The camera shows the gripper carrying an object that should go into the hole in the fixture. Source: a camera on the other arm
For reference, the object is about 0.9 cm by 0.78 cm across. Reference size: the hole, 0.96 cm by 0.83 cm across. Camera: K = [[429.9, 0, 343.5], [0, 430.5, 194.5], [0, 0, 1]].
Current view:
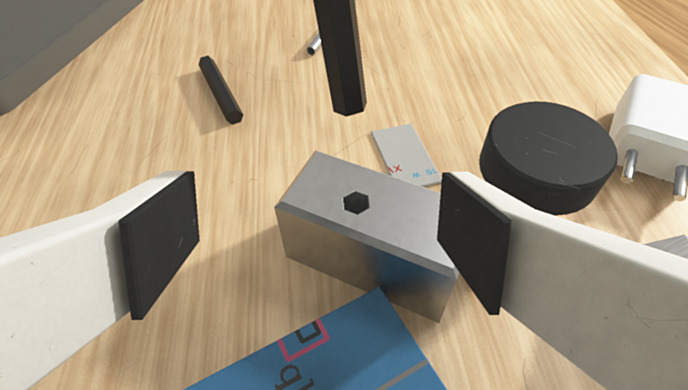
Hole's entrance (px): (356, 202)
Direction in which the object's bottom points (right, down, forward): [0.14, 0.73, 0.66]
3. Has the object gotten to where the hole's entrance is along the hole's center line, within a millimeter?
No
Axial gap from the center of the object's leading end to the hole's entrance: 39.9 mm
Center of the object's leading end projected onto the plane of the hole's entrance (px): (351, 203)
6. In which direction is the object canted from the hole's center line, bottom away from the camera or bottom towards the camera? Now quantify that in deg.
9° towards
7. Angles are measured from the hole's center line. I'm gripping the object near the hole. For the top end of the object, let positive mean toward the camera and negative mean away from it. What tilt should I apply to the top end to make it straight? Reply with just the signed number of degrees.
9
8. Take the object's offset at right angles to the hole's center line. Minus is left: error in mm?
-1.6 mm
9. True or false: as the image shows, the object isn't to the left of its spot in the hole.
False
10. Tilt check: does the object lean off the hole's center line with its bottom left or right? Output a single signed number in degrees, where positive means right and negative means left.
7
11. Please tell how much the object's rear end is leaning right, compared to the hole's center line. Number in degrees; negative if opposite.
-7
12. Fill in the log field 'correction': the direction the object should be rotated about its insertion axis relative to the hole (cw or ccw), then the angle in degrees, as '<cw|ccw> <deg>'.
ccw 16
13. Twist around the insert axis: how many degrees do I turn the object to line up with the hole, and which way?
16°, counterclockwise
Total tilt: 12°
